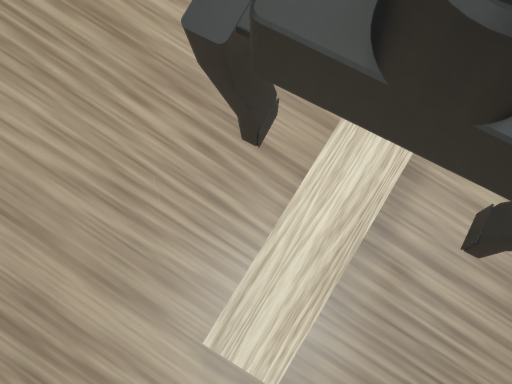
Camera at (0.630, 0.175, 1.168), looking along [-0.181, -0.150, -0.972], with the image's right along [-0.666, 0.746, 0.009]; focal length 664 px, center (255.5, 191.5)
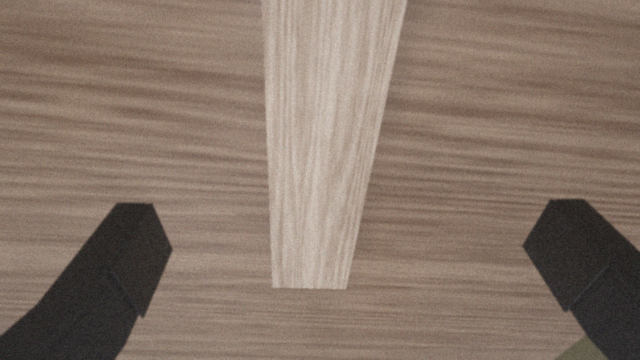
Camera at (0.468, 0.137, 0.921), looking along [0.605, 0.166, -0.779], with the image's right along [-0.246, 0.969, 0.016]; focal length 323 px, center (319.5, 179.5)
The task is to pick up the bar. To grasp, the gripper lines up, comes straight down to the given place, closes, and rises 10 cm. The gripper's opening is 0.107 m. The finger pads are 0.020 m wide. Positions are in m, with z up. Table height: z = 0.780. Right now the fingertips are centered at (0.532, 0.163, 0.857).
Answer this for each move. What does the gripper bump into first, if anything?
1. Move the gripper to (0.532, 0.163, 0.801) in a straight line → Nothing
